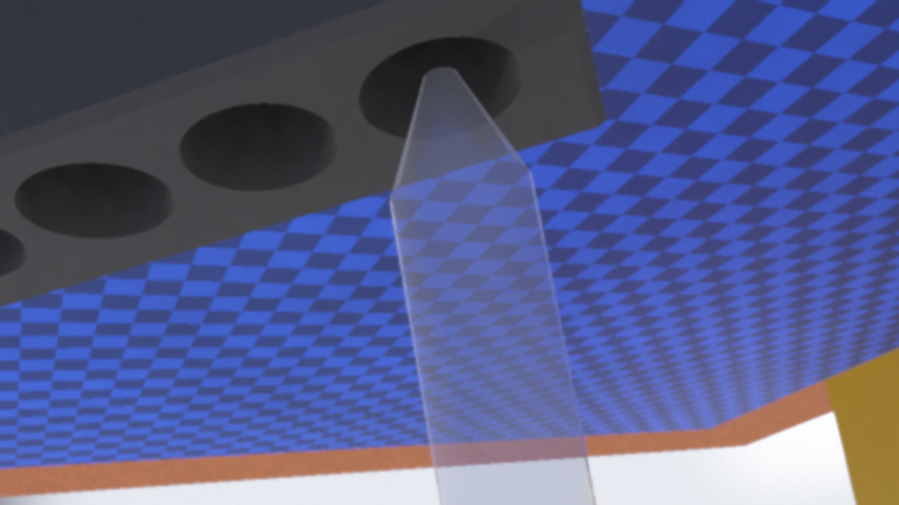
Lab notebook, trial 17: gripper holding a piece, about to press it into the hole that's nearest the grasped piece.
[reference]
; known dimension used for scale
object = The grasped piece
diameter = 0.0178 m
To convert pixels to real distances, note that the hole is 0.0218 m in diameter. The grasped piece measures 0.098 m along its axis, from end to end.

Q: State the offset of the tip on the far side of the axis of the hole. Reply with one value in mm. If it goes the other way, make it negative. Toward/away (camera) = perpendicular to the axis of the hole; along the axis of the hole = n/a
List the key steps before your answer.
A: Tip at [440, 78], hole at [441, 92]
Gap along the axis ≈ 1.1 mm
Pushed straight in, it lands at [439, 70]
Its miss has a component of 21.6 px towards the camera
Scale that way ≈ 4.66 px/mm
Offset = 21.6 / 4.66 = 4.6 mm
Answer: -4.6

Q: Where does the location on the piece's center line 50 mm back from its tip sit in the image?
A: [509, 461]

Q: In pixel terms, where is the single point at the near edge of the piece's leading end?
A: [438, 67]

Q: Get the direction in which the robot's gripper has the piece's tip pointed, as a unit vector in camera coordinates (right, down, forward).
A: [-0.16, -0.97, 0.18]

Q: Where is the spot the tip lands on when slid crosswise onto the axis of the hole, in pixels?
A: [442, 99]
